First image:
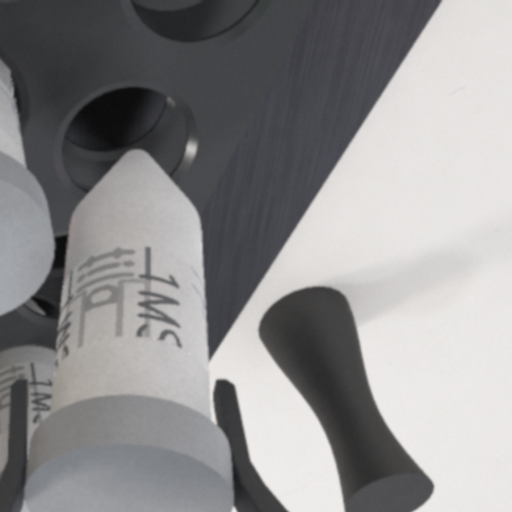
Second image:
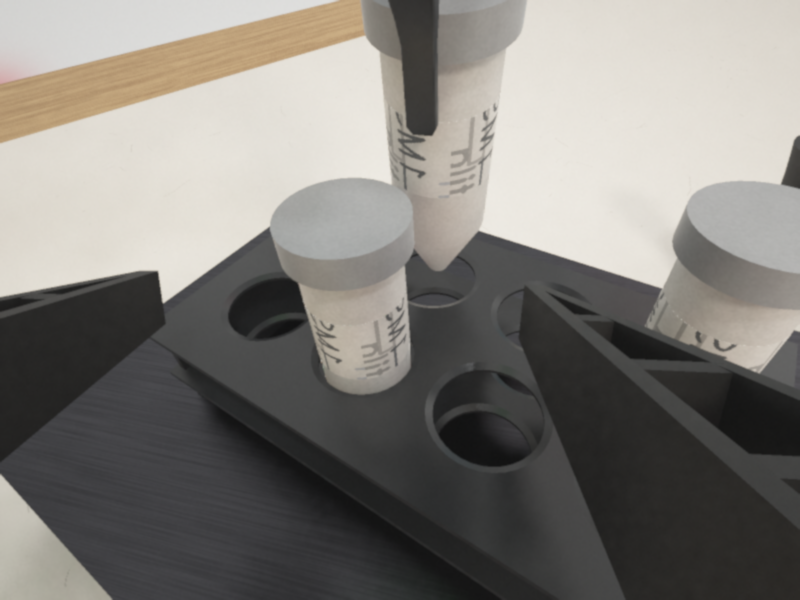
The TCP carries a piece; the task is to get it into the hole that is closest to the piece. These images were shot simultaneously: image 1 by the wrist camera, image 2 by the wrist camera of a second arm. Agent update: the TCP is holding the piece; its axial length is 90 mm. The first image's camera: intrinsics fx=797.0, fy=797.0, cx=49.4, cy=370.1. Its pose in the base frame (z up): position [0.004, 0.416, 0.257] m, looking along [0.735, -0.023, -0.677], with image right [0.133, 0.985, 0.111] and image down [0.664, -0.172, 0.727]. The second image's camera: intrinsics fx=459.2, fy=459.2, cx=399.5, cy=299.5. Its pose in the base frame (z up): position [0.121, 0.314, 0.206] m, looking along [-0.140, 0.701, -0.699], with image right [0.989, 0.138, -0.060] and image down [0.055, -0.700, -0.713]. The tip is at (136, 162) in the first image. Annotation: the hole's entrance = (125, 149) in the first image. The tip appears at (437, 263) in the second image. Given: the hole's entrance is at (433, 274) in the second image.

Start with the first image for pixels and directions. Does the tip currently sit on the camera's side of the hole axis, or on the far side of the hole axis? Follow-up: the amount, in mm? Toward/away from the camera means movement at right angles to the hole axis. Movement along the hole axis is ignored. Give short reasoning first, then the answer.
The first image: tip at (136, 162), hole at (125, 149)
The second image: tip at (437, 263), hole at (433, 274)
Let g be the gap along the axis, d the offset away from the first image's camera, and s the offset to the right in the first image
s ≈ 1.4 mm
In the first image it looks 3.5 mm out along the axis: 0.55 g + 0.83 d - 0.01 s = 3.5
In the second image it looks 3.9 mm out along the axis: 0.75 g + 0.08 d + 0.66 s = 3.9
Solving: g = 3.8 mm, d = 1.7 mm
Final answer: far side, 1.7 mm
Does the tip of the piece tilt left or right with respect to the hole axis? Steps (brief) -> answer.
Tip at (136, 162)
50 mm back along its center line: (132, 319)
If it were straight, that would be at (185, 308)
The difference has a component of 54.1 px left
At about 5.33 px/mm, that's 54.1 / 5.33 = 10.2 mm
Its tail end leans asin(10.2 / 50) = 12° that way, so its tip points right
Final answer: right
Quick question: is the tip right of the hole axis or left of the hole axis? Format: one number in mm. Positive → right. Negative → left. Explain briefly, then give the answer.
Tip at (136, 162), hole at (125, 149)
Gap along the axis ≈ 3.8 mm
Pushed straight in, it lands at (133, 153)
Its miss has a component of 6.0 px right
Scale that way ≈ 4.35 px/mm
Offset = 6.0 / 4.35 = 1.4 mm
Final answer: 1.4
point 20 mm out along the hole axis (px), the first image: (142, 199)
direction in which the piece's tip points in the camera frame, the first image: [0.09, -0.77, 0.64]
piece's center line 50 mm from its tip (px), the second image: (440, 146)
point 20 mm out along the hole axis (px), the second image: (433, 228)
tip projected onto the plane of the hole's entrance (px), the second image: (437, 271)
